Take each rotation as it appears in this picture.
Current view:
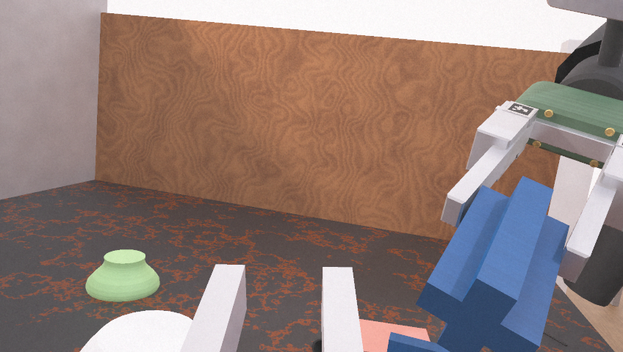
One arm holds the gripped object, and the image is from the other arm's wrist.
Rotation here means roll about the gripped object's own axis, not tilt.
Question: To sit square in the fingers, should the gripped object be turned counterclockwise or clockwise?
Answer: counterclockwise
